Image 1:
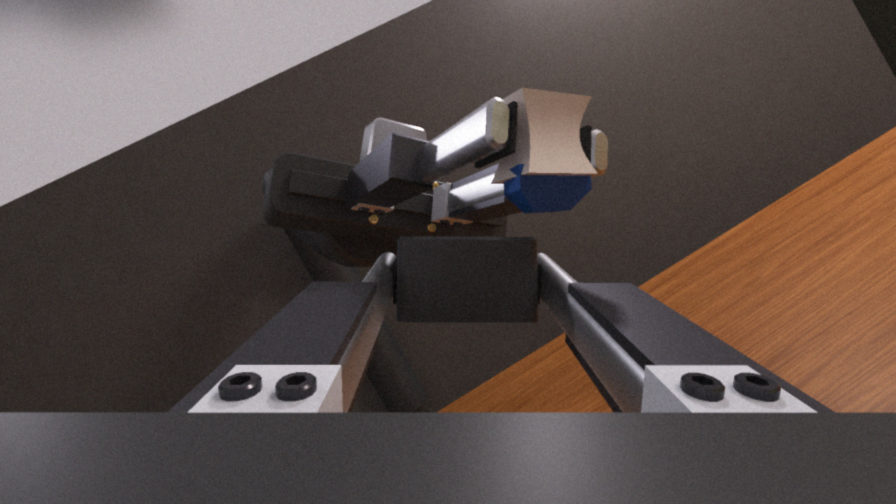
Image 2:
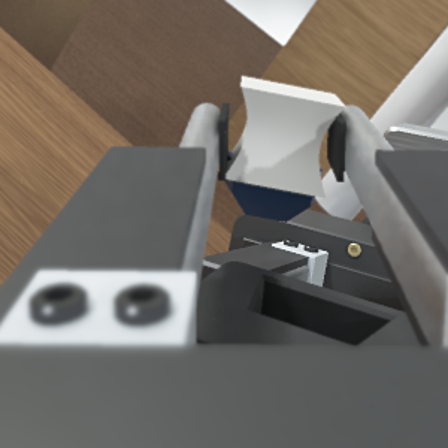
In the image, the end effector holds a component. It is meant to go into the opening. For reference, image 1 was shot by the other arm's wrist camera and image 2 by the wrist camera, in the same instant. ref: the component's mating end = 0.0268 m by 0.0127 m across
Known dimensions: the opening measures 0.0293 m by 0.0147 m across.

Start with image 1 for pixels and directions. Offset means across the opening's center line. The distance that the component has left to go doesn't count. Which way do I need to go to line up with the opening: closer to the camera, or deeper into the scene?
Deeper into the scene.

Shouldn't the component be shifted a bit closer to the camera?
No

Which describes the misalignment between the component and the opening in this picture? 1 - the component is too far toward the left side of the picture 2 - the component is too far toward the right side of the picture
2

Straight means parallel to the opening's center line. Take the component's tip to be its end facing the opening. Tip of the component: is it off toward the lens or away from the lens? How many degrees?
Away from the lens, 4.1°

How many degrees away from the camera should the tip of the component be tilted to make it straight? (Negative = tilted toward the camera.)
-4.1°

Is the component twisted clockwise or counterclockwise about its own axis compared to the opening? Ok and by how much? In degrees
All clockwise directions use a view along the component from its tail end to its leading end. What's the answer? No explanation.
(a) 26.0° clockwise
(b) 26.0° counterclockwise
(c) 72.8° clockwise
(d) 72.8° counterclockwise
b
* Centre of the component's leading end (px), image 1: (545, 211)
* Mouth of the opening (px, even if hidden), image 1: (461, 238)
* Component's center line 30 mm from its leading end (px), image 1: (537, 114)
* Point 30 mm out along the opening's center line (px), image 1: (461, 158)
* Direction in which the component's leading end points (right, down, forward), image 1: [0.07, 1.00, -0.02]
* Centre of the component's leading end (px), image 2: (265, 213)
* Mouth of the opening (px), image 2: (314, 309)
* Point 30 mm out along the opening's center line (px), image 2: (330, 170)
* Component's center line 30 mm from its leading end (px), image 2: (288, 103)
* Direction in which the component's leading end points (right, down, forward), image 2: [-0.19, 0.98, 0.10]
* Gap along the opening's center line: 0.0064 m
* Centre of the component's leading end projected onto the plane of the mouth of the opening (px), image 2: (262, 237)
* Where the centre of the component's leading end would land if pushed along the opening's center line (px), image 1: (545, 232)
